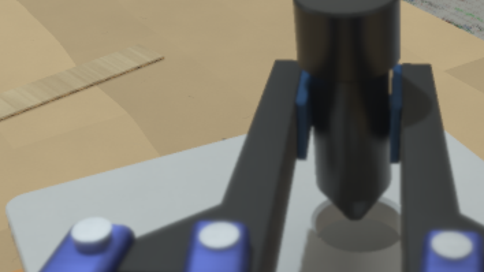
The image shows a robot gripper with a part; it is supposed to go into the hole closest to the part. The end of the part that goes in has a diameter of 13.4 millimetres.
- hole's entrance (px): (359, 220)
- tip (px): (355, 214)
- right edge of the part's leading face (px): (364, 214)
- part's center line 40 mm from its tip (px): (346, 14)
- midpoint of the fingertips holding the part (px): (352, 89)
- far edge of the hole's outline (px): (360, 194)
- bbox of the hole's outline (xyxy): [315, 194, 404, 249]
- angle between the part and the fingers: 88°
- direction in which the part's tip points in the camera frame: [0.05, 0.86, 0.51]
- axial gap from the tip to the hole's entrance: 1 mm
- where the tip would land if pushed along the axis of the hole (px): (354, 220)
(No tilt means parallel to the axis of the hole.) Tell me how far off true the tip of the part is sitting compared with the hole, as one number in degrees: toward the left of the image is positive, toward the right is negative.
-3°
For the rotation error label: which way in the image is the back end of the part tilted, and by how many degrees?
Left, 3°
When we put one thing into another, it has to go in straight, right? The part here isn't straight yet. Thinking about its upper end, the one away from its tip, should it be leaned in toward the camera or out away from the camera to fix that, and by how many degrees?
Out away from the camera, 2 degrees.
